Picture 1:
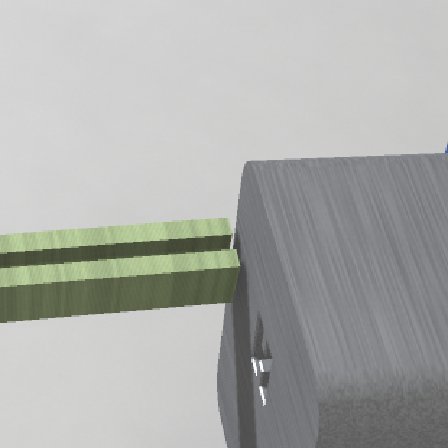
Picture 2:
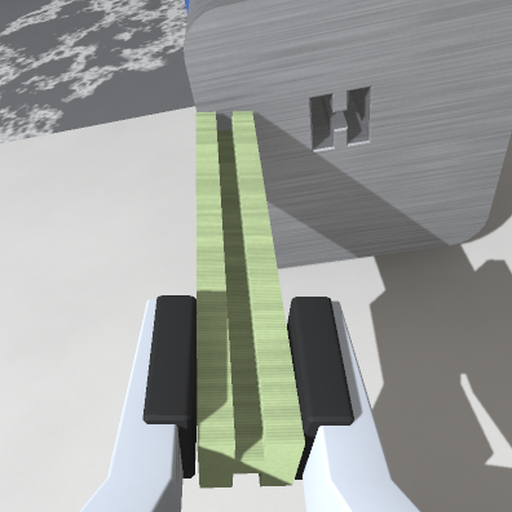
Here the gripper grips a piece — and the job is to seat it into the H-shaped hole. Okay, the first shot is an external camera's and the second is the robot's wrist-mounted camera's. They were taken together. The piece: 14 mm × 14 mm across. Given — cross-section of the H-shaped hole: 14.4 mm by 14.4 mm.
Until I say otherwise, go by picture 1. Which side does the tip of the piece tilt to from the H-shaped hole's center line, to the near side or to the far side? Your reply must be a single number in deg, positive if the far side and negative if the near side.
1
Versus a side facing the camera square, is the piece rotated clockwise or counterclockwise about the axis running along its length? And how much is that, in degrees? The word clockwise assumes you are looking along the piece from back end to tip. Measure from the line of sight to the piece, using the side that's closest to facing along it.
counterclockwise, 35 degrees
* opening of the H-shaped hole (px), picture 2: [340, 120]
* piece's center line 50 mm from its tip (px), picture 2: [233, 273]
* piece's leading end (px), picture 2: [223, 137]
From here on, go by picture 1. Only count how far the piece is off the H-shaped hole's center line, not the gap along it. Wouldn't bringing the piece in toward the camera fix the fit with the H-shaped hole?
Yes
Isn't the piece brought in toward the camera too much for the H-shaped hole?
No
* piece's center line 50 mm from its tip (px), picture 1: [13, 278]
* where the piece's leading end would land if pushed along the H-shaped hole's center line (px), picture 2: [223, 134]
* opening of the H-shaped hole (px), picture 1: [261, 358]
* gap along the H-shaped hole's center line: 1.7 mm
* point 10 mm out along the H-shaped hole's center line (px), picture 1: [217, 361]
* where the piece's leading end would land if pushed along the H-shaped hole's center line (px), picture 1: [237, 259]
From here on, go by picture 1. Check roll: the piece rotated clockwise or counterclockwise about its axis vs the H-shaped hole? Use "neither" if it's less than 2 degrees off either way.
clockwise
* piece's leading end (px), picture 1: [230, 260]
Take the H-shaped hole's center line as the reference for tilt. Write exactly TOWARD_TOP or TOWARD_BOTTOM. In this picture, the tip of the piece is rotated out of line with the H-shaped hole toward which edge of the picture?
TOWARD_TOP
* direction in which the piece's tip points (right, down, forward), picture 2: [-0.03, -0.76, 0.65]
